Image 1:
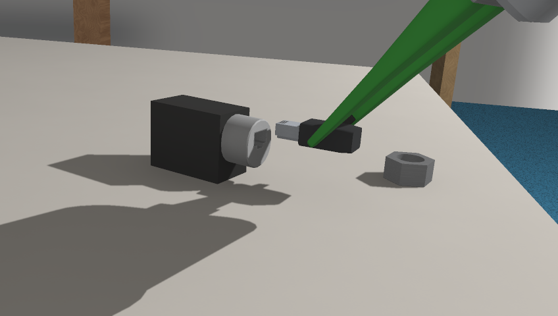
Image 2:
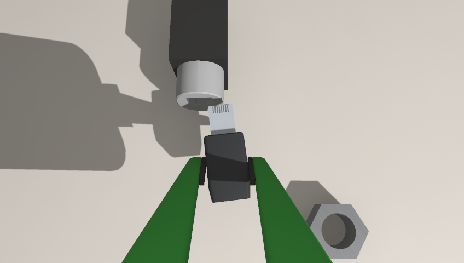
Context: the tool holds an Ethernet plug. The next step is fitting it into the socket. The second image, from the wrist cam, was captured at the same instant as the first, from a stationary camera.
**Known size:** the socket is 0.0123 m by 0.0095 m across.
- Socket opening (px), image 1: (260, 137)
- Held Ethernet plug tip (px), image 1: (279, 127)
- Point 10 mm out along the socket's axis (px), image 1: (276, 141)
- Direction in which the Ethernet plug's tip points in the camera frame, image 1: [-0.91, -0.17, 0.37]
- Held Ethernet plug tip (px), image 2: (220, 107)
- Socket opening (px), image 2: (200, 100)
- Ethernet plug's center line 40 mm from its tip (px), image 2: (229, 190)
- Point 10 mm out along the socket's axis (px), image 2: (199, 119)
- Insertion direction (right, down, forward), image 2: [0.00, -0.97, 0.25]
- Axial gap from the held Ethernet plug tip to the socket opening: 5.4 mm
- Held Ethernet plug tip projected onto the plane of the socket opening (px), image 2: (220, 96)
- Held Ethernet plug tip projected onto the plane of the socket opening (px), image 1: (271, 125)
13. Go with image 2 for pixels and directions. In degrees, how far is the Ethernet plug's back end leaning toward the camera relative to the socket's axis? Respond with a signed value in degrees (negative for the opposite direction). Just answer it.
1
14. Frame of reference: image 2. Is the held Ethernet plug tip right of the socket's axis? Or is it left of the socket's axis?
Right
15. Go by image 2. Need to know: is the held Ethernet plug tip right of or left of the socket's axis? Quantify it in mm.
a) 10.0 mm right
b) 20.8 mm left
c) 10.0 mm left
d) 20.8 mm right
a
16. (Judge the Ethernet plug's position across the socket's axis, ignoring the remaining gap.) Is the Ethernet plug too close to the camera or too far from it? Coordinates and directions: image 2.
Too close
